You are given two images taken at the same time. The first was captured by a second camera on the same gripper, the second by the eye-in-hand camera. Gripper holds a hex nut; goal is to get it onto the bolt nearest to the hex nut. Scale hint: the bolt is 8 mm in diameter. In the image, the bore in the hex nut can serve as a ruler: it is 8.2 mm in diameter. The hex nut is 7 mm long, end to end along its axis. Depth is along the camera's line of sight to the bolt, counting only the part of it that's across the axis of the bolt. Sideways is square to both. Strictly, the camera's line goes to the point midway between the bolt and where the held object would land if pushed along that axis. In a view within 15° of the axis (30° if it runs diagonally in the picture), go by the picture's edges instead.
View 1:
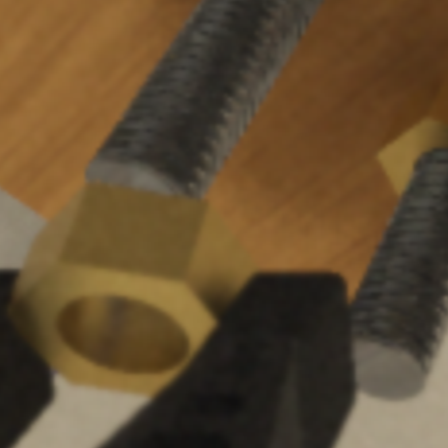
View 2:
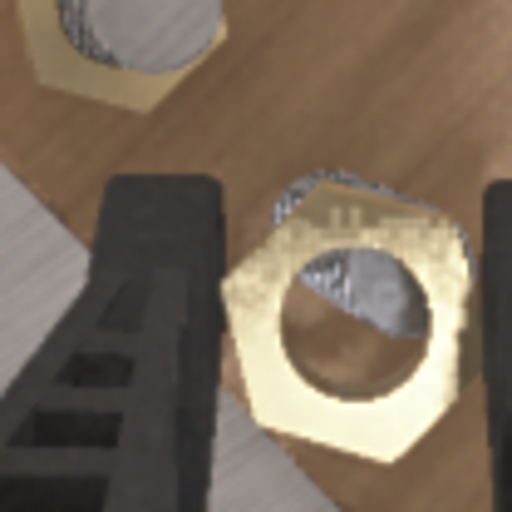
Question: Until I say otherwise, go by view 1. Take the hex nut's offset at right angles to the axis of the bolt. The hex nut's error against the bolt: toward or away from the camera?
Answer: Toward

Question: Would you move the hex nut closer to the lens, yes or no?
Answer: No

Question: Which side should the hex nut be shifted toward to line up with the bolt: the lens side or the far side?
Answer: the far side

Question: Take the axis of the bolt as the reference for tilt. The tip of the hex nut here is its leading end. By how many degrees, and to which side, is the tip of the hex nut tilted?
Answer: 10° to the left

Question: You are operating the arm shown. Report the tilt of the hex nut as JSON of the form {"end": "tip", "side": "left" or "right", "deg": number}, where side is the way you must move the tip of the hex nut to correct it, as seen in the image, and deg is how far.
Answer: {"end": "tip", "side": "right", "deg": 10}

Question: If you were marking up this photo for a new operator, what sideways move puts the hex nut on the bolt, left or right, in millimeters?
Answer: Left, 2.8 mm

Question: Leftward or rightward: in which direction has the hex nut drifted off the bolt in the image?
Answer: Rightward
